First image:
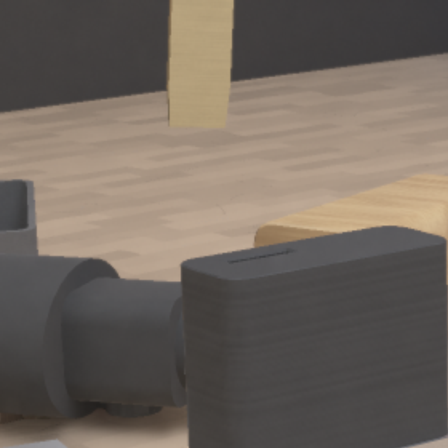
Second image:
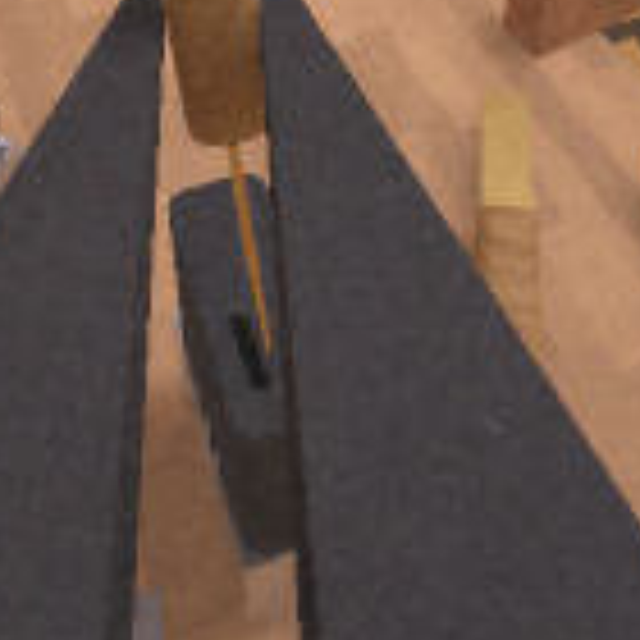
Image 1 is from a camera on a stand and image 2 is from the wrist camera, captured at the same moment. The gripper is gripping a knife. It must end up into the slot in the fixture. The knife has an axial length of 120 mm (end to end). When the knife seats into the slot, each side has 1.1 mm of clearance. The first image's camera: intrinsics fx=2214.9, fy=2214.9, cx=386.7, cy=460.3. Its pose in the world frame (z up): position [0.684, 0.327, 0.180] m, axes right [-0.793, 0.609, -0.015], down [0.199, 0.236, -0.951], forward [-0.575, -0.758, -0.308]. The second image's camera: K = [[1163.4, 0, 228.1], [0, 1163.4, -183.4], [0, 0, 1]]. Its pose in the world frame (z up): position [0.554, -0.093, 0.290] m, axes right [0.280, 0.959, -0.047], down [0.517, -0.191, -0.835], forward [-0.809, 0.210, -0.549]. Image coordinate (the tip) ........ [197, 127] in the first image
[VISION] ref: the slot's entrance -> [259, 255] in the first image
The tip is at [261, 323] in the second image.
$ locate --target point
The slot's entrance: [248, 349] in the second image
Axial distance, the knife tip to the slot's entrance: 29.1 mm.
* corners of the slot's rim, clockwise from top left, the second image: [228, 315], [244, 311], [269, 384], [252, 389]
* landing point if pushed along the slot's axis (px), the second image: [266, 415]
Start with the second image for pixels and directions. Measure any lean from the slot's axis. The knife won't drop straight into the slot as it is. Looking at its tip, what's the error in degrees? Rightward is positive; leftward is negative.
+4°
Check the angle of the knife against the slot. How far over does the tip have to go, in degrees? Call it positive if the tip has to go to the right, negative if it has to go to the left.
-4°
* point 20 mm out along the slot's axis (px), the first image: [256, 163]
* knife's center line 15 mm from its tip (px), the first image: [199, 54]
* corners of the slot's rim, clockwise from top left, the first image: [223, 259], [286, 248], [294, 251], [231, 262]
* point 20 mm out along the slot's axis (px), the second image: [244, 287]
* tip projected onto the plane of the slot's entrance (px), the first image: [202, 264]
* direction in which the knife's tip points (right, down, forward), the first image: [-0.06, 0.98, 0.20]
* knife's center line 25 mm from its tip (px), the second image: [244, 220]
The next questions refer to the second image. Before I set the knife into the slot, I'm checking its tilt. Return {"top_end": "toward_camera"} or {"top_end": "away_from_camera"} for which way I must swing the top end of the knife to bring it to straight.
{"top_end": "toward_camera"}
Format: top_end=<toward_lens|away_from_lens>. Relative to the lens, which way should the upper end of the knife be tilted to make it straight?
top_end=toward_lens
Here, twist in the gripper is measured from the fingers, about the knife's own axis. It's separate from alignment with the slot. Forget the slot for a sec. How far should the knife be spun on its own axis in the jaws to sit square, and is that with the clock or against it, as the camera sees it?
9 degrees with the clock
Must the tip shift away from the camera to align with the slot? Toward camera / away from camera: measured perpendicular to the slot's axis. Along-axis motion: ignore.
yes
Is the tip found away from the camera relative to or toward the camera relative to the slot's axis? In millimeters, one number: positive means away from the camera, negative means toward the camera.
-13.7
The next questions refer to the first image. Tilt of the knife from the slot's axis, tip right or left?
left
